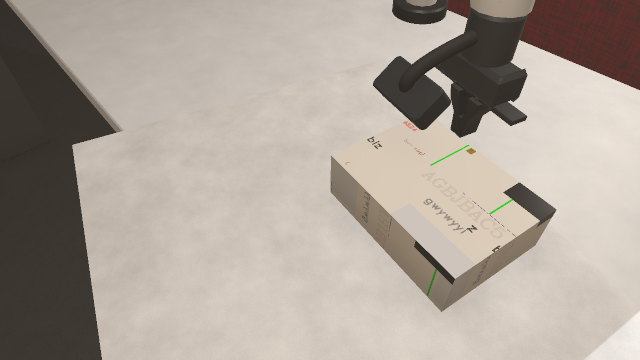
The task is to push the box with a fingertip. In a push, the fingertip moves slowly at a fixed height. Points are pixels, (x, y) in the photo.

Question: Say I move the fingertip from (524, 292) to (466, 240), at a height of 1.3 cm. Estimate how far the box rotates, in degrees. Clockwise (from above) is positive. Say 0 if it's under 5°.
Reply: 0
